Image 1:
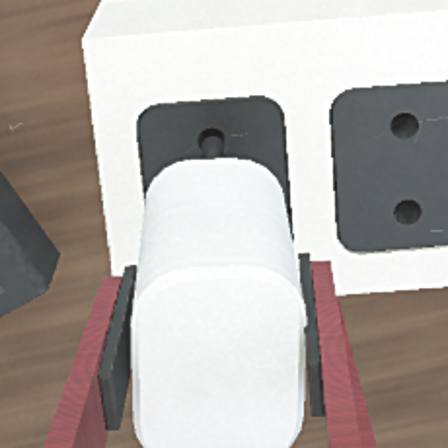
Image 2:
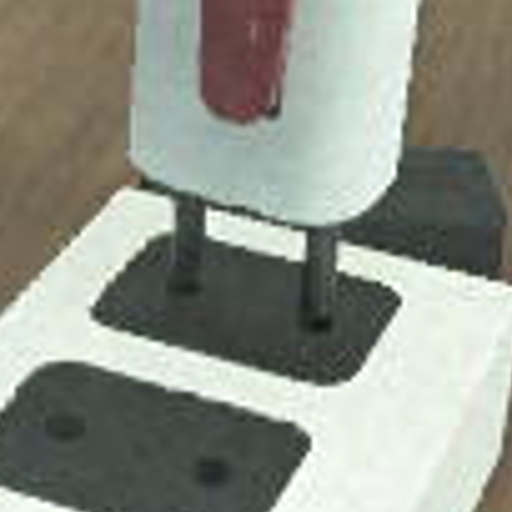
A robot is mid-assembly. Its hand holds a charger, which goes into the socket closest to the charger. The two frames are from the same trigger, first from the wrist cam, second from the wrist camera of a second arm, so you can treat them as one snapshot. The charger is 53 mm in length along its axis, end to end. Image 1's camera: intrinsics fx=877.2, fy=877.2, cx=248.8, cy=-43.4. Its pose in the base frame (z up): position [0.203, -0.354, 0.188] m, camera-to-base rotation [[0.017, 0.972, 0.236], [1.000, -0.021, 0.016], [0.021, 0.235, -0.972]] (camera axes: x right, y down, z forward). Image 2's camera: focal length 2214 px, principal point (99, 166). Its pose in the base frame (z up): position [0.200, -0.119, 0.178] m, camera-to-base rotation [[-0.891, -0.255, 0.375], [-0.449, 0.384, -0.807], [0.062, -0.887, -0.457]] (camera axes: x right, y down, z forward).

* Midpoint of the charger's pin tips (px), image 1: (212, 189)
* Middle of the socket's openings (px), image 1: (216, 184)
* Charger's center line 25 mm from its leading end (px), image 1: (215, 261)
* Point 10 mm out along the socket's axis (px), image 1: (215, 210)
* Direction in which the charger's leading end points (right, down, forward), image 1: [-0.06, -0.23, 0.97]
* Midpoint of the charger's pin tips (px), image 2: (249, 290)
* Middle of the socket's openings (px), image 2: (246, 304)
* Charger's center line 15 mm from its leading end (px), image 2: (258, 192)
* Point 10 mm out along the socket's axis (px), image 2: (254, 238)
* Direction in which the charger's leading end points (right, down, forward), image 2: [-0.05, 0.87, 0.49]
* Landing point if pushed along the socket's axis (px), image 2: (248, 302)
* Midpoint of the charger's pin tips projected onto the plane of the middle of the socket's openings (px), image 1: (212, 185)

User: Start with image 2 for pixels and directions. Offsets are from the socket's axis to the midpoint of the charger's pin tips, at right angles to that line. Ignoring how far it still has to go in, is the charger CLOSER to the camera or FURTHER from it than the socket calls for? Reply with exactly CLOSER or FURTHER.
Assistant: FURTHER

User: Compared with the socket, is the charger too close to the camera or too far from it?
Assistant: Too far

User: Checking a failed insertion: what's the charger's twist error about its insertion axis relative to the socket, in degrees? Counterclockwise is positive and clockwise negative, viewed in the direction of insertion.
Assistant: -5°

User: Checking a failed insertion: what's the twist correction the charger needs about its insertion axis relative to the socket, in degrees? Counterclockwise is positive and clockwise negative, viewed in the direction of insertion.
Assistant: 5°

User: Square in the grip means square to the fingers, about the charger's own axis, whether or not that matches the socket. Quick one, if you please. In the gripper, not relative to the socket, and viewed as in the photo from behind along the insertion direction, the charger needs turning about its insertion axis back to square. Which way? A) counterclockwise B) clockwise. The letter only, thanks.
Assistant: A

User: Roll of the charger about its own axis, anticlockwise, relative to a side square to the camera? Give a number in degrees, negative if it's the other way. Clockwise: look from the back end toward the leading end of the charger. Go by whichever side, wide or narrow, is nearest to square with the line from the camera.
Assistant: -22

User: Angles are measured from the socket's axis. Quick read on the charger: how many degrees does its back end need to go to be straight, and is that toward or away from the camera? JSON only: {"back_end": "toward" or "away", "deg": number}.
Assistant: {"back_end": "away", "deg": 2}

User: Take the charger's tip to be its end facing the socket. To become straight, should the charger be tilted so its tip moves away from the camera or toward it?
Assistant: It should be tilted so its tip moves toward the camera.
